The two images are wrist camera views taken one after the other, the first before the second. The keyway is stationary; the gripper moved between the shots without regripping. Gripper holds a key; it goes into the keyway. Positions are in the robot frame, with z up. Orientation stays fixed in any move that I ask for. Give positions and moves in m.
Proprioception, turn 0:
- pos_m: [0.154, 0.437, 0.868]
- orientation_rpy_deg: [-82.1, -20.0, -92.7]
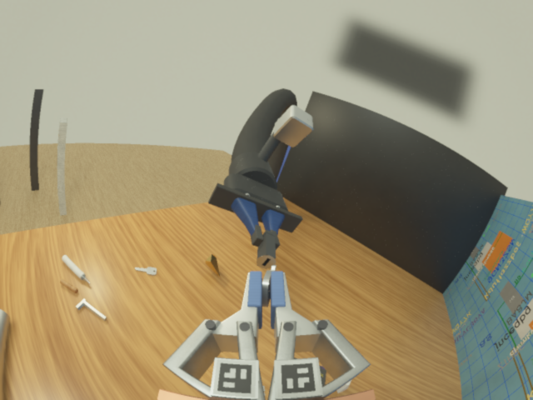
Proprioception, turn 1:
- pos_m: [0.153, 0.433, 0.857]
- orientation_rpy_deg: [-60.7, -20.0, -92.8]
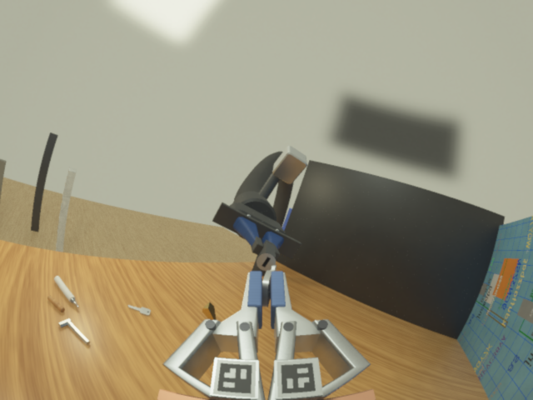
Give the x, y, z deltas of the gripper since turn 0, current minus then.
[-0.001, -0.004, -0.011]
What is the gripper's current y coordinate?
0.433 m
